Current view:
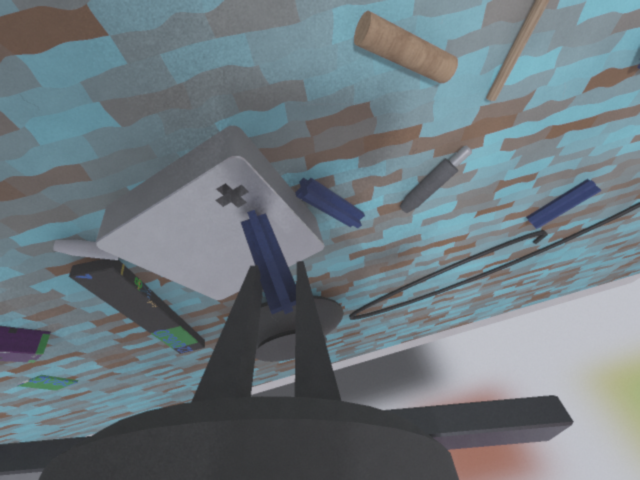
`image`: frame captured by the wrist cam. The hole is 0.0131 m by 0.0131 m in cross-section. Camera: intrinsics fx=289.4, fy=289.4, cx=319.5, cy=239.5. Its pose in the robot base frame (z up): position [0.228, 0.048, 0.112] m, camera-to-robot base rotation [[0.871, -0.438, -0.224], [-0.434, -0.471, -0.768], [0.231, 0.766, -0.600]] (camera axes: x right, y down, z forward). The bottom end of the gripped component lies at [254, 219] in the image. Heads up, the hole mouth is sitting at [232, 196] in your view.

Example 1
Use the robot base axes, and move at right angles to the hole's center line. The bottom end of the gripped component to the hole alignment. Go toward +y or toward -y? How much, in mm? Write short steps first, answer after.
Move to the right ≈ -7.8 mm, along [0.83, -0.56, 0.00]
Move away from the viewer ≈ -12.6 mm, along [-0.56, -0.83, 0.00]
y: -7.8 × -0.56 + -12.6 × -0.83 = 14.8 mm
Final answer: +y, 14.8 mm

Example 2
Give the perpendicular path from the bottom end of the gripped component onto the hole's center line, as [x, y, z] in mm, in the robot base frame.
[0.5, 14.8, 0.0]

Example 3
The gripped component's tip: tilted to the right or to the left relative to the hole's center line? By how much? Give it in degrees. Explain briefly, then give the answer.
Tip at [254, 219]
30 mm back along its center line: [274, 274]
If it were straight, that would be at [261, 278]
The difference has a component of 13.5 px to the right
At about 2.72 px/mm, that's 13.5 / 2.72 = 5.0 mm
Its back end leans asin(5.0 / 30) = 10° that way, so its tip points to the left
Final answer: Left, 10°

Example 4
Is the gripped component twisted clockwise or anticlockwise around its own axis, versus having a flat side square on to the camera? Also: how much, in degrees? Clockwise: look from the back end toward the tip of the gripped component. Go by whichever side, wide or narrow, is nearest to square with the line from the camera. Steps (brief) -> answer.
Across its tip, its midline runs from [241, 224] to [266, 215]
Square to the camera, that would run from [241, 224] to [266, 215]
So it's rolled about 0°
Final answer: 0°

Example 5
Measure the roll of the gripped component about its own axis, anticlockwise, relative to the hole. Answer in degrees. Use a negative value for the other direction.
-23

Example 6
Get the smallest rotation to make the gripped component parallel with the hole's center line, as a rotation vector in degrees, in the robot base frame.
[-5, -8, 0]

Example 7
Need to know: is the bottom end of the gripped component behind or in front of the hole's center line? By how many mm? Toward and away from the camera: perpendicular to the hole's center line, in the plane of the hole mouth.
Behind, 12.6 mm
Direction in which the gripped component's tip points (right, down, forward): [-0.39, -0.73, 0.56]
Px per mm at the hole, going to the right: 2.6
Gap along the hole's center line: 2.0 mm
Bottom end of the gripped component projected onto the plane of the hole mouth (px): [253, 216]
